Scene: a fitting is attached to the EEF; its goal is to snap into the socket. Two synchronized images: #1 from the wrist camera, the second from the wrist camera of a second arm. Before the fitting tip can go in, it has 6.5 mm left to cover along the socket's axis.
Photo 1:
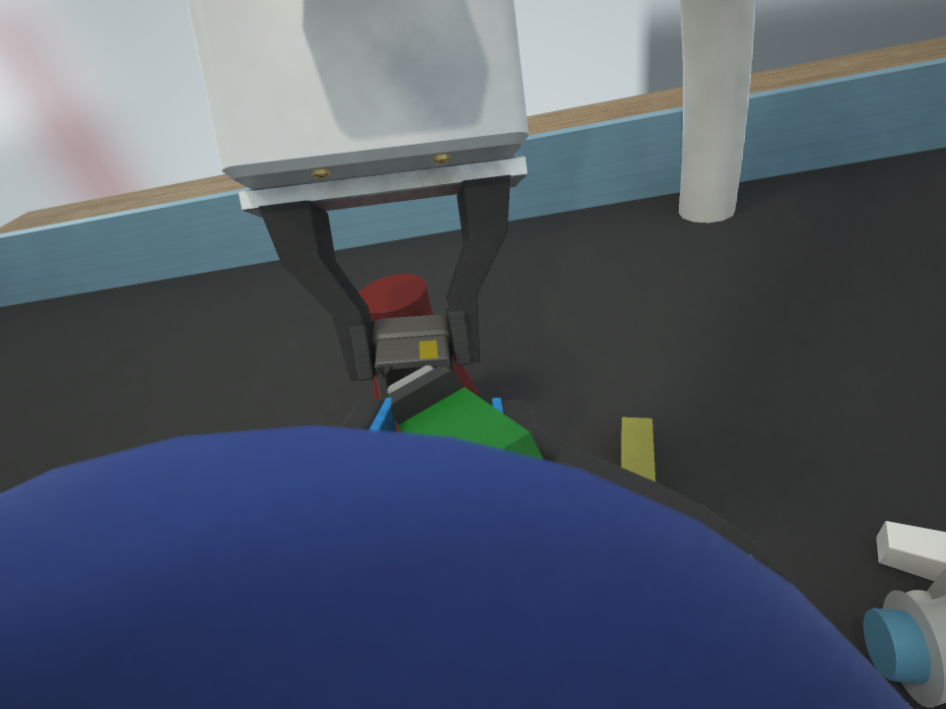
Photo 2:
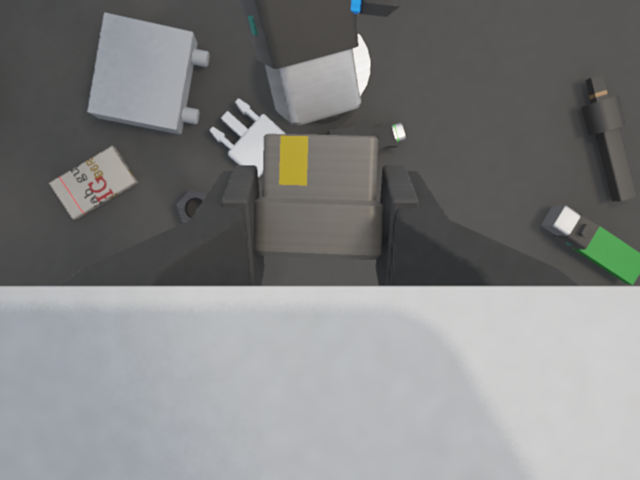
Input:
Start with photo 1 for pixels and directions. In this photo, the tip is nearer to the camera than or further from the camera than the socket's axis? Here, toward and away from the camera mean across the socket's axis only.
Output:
Nearer
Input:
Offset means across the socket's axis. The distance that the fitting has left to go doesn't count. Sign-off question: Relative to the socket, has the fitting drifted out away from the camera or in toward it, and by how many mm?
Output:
In toward the camera, 3 mm
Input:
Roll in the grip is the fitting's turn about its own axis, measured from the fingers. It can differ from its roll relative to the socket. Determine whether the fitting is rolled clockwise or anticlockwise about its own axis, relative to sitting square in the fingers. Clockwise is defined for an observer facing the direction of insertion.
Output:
Anticlockwise
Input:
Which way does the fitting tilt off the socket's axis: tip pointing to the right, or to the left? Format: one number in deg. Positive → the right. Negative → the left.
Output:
-9.6
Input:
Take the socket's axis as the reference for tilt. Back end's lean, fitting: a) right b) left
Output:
a
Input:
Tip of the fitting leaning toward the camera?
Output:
No
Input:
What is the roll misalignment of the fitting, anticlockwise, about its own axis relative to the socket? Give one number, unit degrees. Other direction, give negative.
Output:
+20.5
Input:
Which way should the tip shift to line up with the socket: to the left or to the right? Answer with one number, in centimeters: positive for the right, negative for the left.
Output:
-0.1
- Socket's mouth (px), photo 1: [415, 389]
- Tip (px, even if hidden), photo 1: [419, 396]
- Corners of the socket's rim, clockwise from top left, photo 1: [384, 369], [441, 365], [444, 408], [390, 412]
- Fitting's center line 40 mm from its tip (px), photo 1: [451, 432]
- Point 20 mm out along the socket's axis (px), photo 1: [416, 434]
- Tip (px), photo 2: [317, 109]
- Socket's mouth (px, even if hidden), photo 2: [323, 142]
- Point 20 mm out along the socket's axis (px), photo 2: [326, 47]
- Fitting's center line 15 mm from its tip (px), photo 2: [302, 34]
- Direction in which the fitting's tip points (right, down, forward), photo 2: [0.19, 0.85, 0.50]
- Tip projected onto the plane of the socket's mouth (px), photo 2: [316, 140]
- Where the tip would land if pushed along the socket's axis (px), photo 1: [419, 383]
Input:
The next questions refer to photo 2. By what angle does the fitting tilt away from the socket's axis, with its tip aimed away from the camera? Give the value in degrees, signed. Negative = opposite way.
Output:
+26.8
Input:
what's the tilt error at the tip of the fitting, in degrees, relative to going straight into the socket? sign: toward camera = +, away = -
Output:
-26.8°
